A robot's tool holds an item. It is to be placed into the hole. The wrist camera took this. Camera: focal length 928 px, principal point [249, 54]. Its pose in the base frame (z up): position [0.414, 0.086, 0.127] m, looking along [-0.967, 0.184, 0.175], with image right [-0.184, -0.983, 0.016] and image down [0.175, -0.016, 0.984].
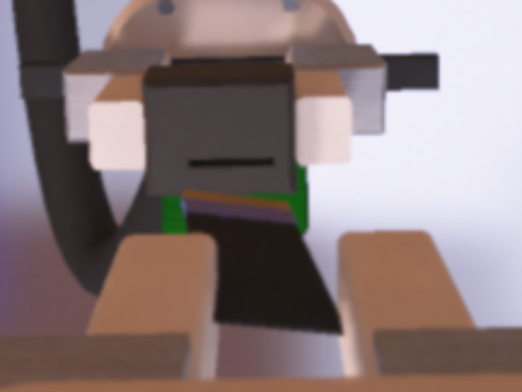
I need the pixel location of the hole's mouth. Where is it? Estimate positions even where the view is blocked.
[231, 162]
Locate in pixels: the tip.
[234, 198]
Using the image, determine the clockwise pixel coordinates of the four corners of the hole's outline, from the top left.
[188, 159], [274, 158], [274, 165], [189, 167]
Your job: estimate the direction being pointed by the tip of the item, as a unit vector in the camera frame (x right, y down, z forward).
[-0.12, -0.17, 0.98]
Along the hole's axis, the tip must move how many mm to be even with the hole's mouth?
43 mm
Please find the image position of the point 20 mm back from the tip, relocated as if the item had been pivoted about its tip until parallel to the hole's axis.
[231, 246]
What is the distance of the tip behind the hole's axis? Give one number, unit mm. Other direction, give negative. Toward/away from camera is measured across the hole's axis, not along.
-7
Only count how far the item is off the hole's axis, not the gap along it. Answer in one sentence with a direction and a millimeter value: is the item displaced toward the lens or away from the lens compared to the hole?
It is displaced 7 mm toward the lens.
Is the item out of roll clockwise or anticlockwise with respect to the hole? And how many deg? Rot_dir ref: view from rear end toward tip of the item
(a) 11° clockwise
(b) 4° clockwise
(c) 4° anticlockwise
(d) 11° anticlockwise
a
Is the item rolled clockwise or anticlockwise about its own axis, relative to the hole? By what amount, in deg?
11° clockwise
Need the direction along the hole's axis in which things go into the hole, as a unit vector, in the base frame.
[-0.98, 0.18, 0.00]
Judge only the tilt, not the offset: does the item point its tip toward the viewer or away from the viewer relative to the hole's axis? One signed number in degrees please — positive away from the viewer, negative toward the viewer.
1
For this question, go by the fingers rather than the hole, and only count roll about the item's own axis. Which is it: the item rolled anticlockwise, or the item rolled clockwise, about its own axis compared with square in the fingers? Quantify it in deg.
11° clockwise
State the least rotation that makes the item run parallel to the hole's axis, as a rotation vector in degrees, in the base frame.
[0, 0, 7]
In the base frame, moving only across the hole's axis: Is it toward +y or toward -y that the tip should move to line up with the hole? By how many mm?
2 mm +y
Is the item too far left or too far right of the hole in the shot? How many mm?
Right, 1 mm
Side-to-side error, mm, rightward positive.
1 mm
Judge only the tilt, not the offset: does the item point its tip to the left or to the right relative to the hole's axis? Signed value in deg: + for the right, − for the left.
-7
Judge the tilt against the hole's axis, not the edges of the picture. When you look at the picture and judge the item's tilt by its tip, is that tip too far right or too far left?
The tip is too far left.
